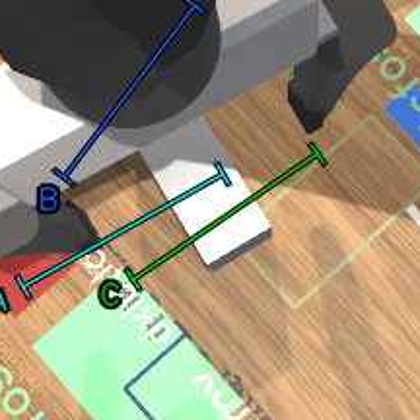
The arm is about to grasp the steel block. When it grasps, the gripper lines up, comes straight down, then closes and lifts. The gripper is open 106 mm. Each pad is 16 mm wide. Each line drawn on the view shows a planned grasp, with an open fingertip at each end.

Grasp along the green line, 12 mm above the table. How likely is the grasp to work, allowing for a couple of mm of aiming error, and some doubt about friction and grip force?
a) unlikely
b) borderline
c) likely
c
